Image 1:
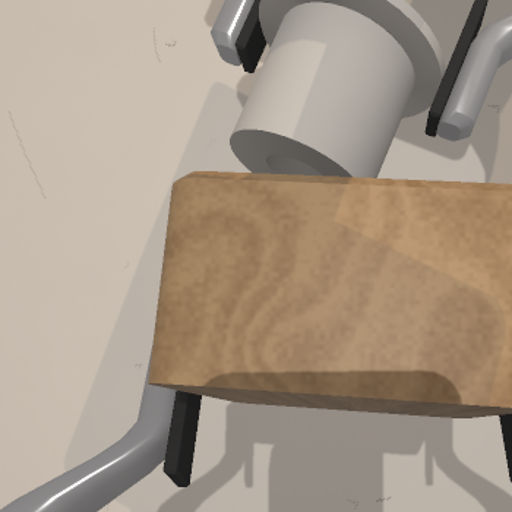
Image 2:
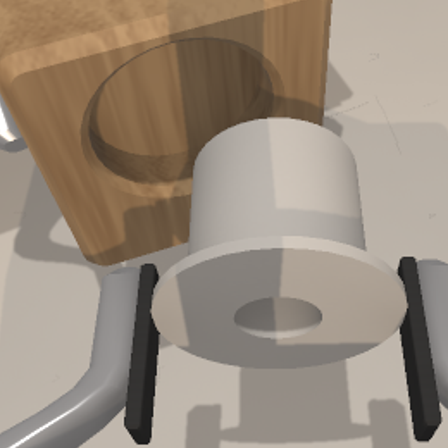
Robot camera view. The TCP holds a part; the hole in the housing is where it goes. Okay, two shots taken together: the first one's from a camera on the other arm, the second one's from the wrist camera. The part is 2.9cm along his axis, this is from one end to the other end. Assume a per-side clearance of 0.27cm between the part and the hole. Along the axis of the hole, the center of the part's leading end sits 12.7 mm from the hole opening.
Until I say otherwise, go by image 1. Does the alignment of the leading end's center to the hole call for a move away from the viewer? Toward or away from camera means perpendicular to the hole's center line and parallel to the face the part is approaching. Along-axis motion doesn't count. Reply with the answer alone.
no
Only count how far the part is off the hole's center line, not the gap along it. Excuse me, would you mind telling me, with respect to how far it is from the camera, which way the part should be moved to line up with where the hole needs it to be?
Nearer the camera
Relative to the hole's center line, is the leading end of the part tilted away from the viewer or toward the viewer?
away
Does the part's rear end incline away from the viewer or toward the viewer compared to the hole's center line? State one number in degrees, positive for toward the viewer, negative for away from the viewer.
4
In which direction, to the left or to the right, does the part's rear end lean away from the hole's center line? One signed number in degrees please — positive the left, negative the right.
-18
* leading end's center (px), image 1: [298, 174]
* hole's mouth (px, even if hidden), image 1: [355, 228]
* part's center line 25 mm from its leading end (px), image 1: [345, 66]
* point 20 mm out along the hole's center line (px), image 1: [362, 129]
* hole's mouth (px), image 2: [186, 127]
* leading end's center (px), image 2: [274, 177]
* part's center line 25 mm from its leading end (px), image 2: [277, 295]
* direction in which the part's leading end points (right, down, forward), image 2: [0.01, -0.85, 0.52]
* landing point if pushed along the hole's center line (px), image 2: [252, 129]
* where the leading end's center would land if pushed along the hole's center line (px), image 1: [293, 234]
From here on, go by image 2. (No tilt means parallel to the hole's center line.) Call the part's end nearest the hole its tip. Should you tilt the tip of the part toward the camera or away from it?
toward
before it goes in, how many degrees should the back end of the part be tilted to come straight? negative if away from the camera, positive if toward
-5°
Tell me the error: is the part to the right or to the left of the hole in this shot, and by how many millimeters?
To the right, 11.4 millimeters
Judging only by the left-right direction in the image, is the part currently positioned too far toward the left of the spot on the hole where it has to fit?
No
